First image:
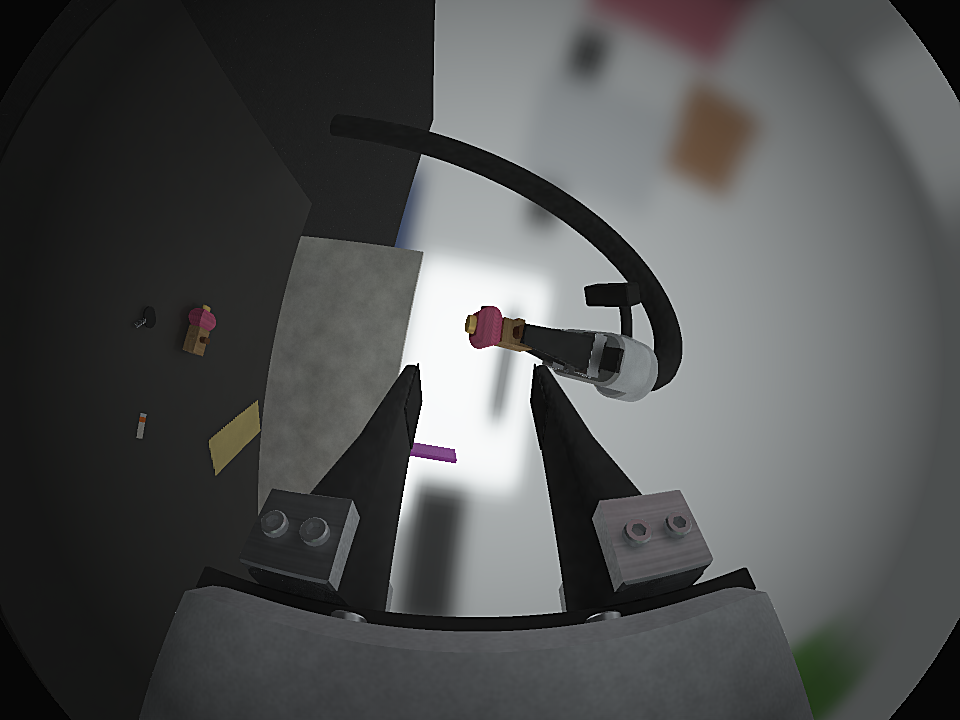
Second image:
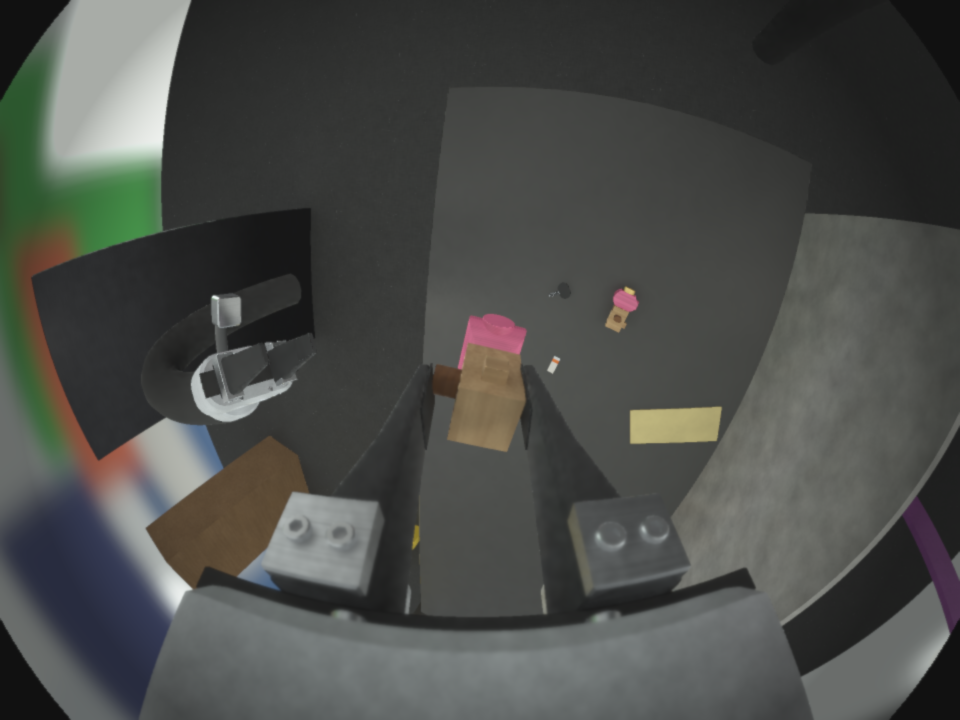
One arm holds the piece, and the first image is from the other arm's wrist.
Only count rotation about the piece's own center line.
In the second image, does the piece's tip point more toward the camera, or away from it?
Away

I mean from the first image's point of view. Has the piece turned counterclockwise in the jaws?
Yes

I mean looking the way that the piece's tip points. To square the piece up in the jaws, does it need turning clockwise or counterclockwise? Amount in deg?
12° counterclockwise

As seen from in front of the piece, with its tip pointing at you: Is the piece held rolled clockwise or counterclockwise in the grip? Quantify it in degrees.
12° counterclockwise

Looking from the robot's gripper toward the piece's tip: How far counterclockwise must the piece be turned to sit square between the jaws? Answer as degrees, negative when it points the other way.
12

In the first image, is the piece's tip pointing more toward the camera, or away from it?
Toward
